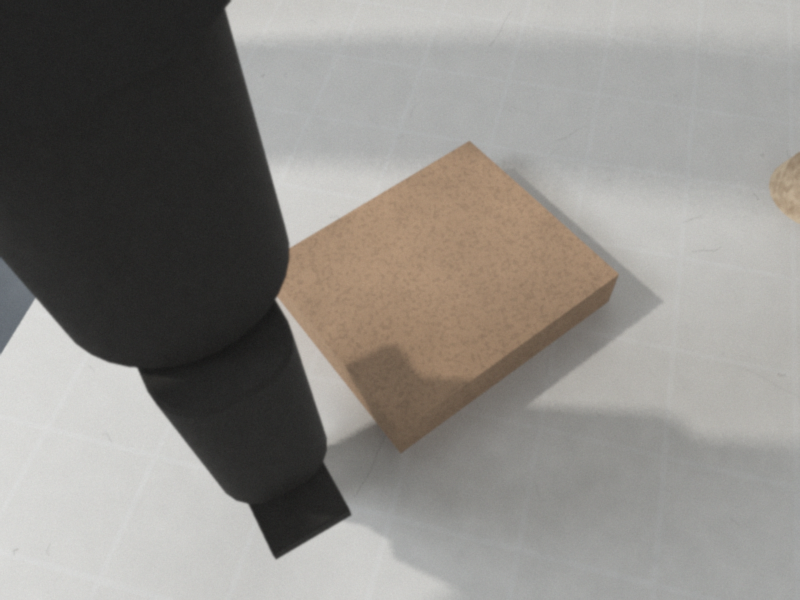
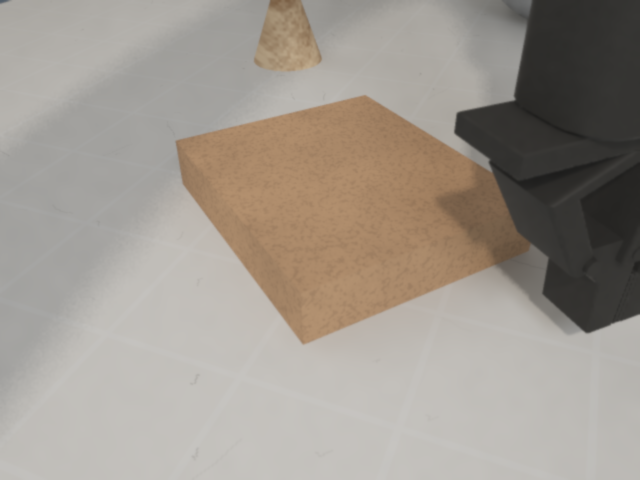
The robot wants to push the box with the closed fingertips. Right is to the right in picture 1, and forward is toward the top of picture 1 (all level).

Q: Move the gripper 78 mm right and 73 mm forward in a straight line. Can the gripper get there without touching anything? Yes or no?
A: No
